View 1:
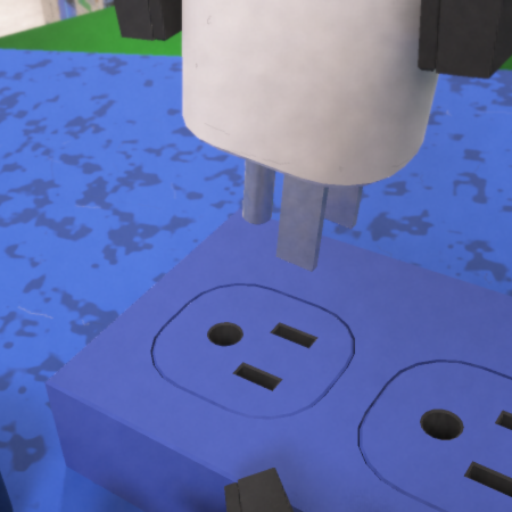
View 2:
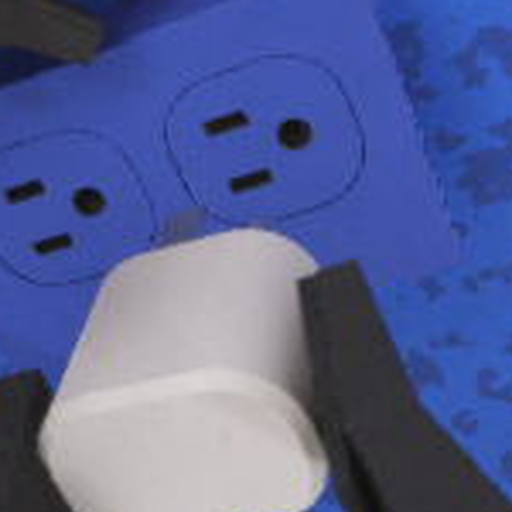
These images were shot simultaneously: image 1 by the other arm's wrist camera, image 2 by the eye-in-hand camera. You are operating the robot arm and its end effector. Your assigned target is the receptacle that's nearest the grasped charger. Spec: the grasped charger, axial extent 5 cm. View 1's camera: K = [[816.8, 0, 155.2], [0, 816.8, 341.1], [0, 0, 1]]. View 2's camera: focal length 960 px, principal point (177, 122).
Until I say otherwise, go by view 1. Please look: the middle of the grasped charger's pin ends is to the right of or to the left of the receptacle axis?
Right
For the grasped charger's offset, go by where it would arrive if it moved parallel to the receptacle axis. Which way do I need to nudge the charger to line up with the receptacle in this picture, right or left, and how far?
Left, 6 mm
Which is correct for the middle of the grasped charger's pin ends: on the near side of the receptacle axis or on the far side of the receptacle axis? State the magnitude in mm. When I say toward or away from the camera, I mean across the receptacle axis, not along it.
Near side, 2 mm
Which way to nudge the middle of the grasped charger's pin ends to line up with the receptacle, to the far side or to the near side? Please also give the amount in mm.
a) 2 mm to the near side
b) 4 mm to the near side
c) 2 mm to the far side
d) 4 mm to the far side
c
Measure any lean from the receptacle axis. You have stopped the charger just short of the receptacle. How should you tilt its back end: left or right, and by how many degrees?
Left, 4°
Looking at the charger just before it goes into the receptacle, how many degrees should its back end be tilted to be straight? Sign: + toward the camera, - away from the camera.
-3°
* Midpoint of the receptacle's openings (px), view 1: (251, 345)
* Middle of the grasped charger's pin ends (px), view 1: (288, 230)
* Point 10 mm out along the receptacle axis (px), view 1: (251, 303)
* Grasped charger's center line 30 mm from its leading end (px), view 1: (307, 51)
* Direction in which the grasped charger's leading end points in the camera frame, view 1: [0.03, 0.70, 0.72]
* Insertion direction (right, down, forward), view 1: [0.09, 0.74, 0.67]
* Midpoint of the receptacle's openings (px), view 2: (264, 144)
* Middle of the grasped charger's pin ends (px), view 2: (231, 237)
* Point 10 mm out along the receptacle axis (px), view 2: (263, 169)
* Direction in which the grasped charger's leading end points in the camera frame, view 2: [0.18, -0.44, 0.88]
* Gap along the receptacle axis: 27 mm
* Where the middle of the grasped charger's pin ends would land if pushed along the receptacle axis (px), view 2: (237, 162)
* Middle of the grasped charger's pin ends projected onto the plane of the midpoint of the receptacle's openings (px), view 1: (285, 351)
